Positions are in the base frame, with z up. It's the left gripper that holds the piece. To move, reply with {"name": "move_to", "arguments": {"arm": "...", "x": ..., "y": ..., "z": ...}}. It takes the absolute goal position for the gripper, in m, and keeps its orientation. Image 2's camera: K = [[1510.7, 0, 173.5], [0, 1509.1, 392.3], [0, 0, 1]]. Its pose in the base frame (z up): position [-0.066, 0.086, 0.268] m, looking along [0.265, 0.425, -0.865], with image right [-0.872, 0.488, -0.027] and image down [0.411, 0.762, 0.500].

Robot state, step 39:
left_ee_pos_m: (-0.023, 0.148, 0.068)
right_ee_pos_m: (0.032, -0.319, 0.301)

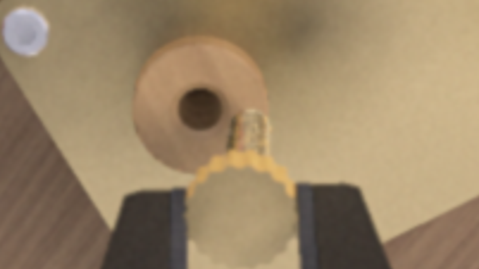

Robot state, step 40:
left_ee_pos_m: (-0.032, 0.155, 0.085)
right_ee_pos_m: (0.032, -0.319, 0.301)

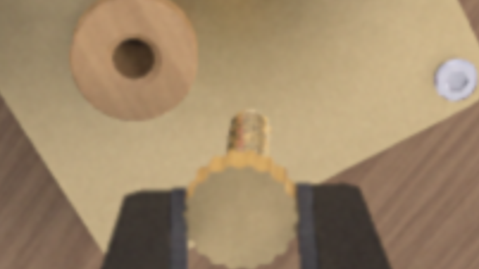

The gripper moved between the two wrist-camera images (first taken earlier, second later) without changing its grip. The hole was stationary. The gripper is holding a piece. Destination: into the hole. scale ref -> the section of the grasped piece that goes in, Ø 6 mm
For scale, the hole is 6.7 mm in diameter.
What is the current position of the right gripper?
(0.032, -0.319, 0.301)

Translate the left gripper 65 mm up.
{"name": "move_to", "arguments": {"arm": "left", "x": -0.032, "y": 0.155, "z": 0.150}}
